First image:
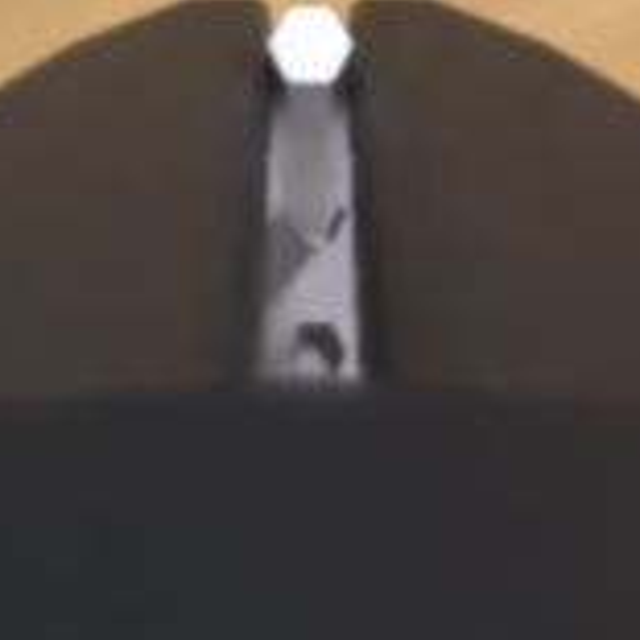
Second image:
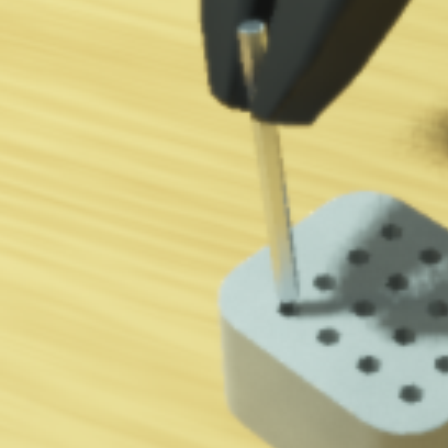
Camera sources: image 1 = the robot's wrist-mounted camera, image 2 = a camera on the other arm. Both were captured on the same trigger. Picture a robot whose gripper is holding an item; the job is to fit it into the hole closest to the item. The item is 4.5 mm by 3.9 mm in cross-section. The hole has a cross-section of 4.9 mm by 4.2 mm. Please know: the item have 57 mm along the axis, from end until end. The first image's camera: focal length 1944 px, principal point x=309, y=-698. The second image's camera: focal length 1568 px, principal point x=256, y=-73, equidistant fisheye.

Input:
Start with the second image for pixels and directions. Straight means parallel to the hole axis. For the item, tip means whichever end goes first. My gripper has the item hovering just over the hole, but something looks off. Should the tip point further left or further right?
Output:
Further left.
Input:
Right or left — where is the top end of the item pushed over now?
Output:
It is pushed over to the left.
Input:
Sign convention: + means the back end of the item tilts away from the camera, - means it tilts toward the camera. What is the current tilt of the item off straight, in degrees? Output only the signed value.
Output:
+8.4
